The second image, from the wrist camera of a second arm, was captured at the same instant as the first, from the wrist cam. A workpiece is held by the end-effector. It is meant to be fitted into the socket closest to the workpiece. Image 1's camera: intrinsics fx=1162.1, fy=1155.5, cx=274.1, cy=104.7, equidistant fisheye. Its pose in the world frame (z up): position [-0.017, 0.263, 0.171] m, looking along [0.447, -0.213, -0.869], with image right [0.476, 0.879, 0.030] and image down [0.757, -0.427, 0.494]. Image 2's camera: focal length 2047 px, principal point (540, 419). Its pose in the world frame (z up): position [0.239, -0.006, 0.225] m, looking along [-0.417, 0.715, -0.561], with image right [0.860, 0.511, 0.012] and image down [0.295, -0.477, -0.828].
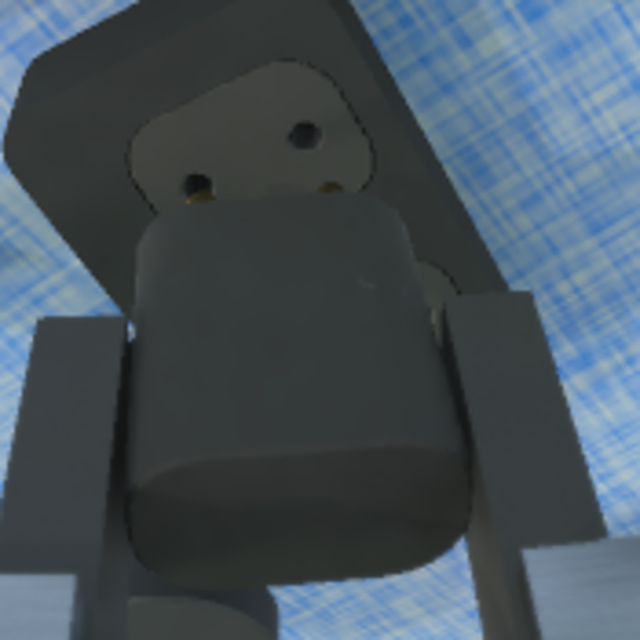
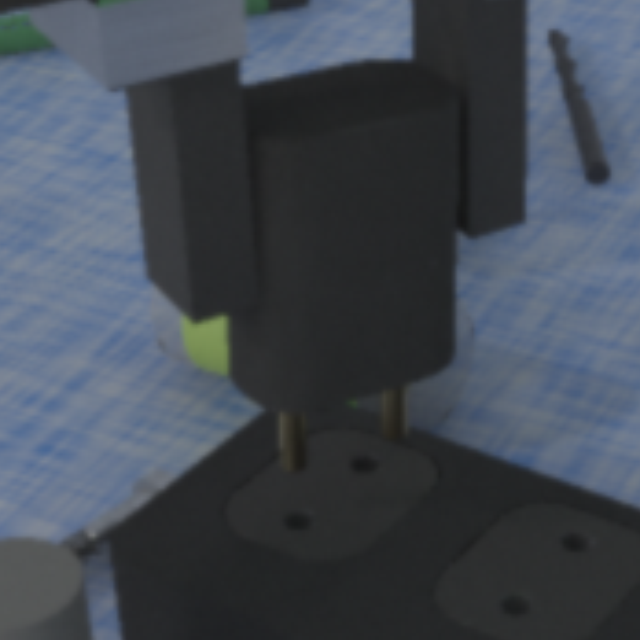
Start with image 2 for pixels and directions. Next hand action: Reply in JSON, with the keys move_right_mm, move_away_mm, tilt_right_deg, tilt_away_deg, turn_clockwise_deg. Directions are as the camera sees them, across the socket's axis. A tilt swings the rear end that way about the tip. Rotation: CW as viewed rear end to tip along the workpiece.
{"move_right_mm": -2.4, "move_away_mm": -0.1, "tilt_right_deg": -1, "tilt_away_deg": -2, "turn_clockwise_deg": -26}
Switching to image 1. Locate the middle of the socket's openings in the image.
(251, 163)
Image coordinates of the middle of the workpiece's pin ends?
(266, 197)
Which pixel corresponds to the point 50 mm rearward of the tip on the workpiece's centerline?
(291, 434)
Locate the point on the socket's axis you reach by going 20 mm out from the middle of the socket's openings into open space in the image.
(253, 239)
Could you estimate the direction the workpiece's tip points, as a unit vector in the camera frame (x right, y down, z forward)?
[-0.06, -0.48, 0.88]
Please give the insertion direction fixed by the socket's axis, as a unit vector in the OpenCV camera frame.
[-0.03, -0.49, 0.87]
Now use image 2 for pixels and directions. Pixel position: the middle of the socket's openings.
(333, 490)
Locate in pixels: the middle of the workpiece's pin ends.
(345, 450)
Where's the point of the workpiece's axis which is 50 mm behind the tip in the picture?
(339, 179)
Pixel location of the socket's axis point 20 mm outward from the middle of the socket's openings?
(327, 392)
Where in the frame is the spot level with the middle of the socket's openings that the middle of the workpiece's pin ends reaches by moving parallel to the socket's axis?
(347, 489)
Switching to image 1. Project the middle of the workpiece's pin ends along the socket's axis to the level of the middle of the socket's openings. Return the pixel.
(265, 167)
